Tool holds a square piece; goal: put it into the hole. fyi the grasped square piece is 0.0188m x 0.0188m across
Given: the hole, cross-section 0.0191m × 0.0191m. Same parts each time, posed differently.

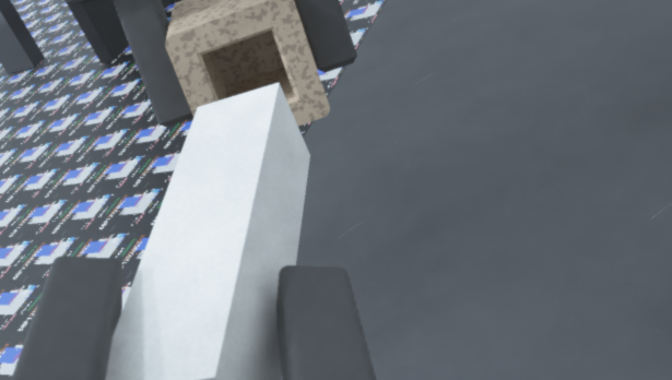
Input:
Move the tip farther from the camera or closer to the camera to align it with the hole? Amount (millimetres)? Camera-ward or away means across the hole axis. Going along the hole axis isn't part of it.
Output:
Closer, 0.1 mm
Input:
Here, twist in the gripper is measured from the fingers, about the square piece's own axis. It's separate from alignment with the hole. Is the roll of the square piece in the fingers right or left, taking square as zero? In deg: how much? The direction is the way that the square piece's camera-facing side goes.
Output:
Left, 26°
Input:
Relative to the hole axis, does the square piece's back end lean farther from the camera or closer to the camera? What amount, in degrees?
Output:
Farther, 9°
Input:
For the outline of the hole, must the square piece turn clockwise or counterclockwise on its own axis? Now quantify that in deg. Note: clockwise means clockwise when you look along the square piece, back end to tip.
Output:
Clockwise, 3°
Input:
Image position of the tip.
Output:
(254, 131)
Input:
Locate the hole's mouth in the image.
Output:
(248, 77)
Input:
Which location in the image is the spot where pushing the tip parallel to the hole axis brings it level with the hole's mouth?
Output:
(249, 77)

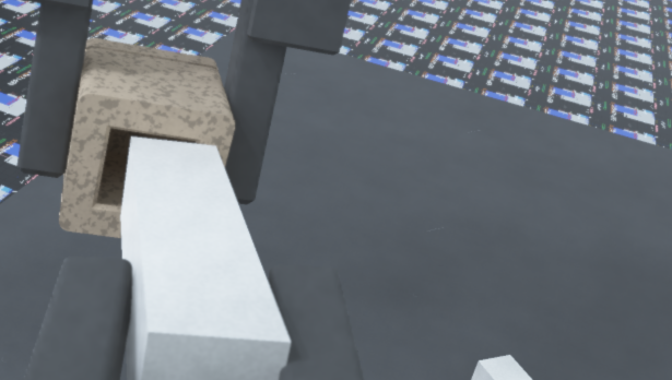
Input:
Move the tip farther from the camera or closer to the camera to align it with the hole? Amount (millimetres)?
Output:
Closer, 1.5 mm
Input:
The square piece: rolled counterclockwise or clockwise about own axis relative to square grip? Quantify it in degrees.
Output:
Clockwise, 6°
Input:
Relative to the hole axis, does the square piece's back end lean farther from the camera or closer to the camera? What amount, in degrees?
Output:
Closer, 7°
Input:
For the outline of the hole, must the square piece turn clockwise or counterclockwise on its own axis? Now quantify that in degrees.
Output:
Clockwise, 3°
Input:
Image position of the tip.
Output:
(168, 181)
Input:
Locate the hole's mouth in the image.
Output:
(145, 174)
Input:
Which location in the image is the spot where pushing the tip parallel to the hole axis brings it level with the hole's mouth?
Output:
(167, 178)

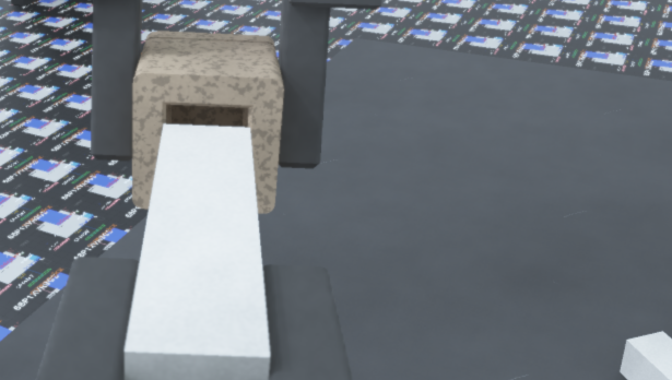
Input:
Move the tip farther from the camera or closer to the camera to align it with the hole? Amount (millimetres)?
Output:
0.0 mm
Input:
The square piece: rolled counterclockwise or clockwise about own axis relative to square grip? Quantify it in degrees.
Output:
0°
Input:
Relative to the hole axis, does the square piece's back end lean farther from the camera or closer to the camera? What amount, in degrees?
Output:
0°
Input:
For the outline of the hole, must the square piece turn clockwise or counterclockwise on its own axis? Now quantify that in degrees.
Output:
0°
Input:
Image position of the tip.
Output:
(205, 165)
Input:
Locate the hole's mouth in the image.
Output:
(205, 145)
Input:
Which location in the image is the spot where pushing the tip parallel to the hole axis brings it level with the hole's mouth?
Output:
(205, 145)

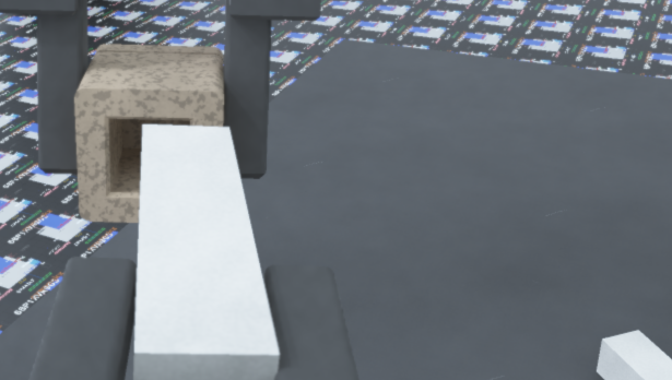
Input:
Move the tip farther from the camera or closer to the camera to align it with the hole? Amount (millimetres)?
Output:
Farther, 5.0 mm
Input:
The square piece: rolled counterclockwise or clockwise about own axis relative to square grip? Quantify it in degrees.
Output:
Clockwise, 1°
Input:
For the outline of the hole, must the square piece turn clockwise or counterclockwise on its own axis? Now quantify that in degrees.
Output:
Counterclockwise, 2°
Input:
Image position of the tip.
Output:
(184, 165)
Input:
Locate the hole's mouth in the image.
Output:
(149, 158)
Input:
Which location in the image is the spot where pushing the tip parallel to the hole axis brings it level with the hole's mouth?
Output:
(186, 144)

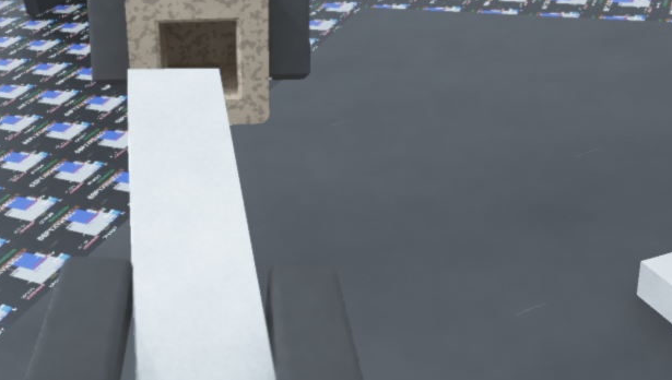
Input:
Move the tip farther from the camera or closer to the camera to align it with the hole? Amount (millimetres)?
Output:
Closer, 1.2 mm
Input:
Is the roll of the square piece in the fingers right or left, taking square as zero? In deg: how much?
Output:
Right, 1°
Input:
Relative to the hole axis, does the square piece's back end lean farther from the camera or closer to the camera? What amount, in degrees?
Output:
Farther, 15°
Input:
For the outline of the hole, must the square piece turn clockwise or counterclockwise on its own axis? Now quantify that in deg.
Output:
Counterclockwise, 4°
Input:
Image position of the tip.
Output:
(172, 105)
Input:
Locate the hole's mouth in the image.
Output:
(198, 60)
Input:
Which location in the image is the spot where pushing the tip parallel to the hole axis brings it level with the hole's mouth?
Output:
(178, 62)
